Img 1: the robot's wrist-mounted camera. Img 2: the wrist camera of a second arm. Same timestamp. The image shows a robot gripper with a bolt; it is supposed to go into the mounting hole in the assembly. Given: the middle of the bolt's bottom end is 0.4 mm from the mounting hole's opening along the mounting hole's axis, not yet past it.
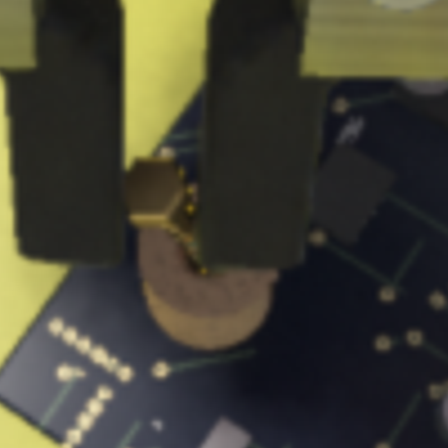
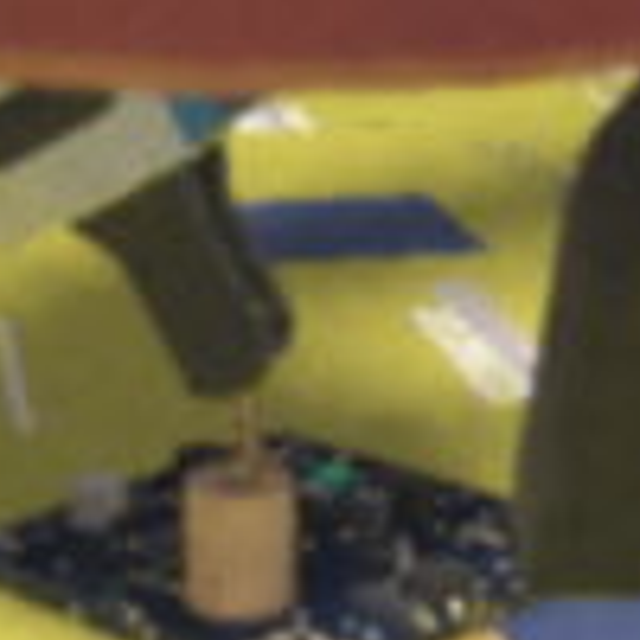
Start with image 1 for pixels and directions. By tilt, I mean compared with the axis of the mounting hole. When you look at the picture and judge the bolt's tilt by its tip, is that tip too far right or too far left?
The tip is too far right.

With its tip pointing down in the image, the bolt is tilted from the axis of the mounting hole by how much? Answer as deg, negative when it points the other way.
+1

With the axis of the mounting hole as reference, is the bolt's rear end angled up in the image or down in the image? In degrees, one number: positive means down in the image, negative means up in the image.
-1

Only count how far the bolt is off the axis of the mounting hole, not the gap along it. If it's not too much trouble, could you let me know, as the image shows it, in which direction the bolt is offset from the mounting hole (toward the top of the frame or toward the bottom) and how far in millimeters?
Toward the bottom of the frame, 1.1 mm

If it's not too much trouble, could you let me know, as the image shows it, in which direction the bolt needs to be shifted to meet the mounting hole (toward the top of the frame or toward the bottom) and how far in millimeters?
Toward the top of the frame, 1.1 mm
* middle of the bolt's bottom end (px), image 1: (219, 260)
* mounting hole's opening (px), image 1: (208, 249)
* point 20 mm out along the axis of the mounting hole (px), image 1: (206, 180)
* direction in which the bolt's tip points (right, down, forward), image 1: [0.28, 0.29, 0.91]
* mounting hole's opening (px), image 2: (238, 480)
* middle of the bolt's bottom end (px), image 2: (249, 474)
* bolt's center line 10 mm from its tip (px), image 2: (245, 400)
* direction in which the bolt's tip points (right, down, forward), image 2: [0.08, 0.84, 0.53]
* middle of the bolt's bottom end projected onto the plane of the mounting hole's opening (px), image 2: (249, 478)
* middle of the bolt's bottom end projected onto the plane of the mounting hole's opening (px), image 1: (219, 261)
